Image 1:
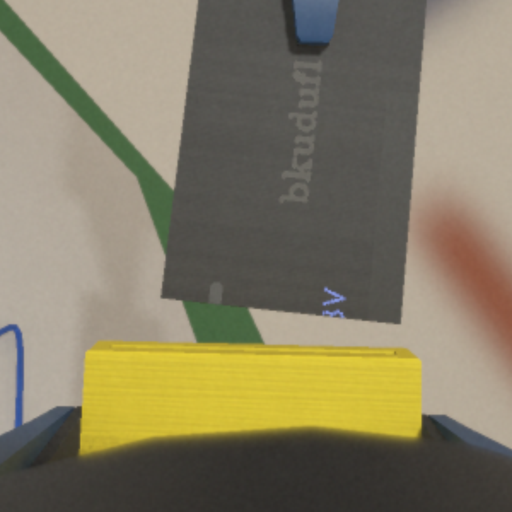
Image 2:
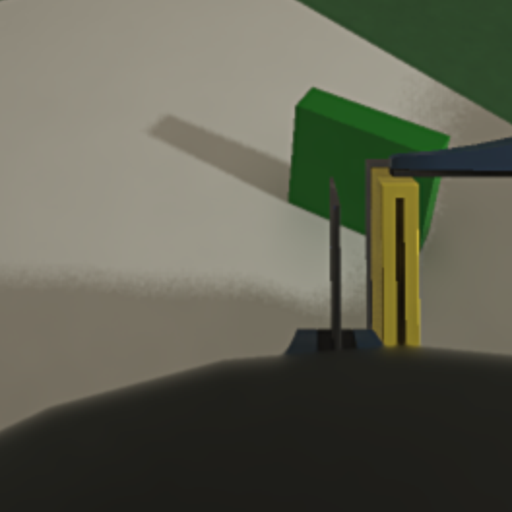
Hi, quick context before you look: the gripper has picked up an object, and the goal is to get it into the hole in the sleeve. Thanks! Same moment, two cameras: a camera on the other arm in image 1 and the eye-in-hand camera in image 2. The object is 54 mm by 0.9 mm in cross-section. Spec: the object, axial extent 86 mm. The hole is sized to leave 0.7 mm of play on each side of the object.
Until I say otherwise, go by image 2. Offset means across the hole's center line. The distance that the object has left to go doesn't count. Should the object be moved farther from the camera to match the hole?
Yes
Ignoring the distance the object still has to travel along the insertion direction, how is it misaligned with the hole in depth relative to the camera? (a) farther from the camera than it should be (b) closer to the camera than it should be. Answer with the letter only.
b
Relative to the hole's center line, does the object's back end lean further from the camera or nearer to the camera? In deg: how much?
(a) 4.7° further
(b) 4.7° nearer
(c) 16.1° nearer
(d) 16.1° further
b
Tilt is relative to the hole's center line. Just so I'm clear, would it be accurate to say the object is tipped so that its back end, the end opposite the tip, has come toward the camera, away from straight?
Yes
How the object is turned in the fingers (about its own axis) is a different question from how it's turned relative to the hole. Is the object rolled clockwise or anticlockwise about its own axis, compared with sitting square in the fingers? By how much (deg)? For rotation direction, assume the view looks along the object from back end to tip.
0.0°
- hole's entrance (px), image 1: (253, 349)
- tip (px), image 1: (280, 311)
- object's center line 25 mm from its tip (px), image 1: (292, 199)
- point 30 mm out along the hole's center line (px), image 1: (258, 194)
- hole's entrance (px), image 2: (401, 306)
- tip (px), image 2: (331, 286)
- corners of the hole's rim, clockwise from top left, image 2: (395, 197), (404, 197), (407, 418), (397, 418)
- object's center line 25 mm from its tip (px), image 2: (333, 308)
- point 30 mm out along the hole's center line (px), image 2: (417, 349)
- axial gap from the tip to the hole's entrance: 4.4 mm
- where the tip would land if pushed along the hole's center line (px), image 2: (331, 281)
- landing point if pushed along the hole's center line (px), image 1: (280, 331)
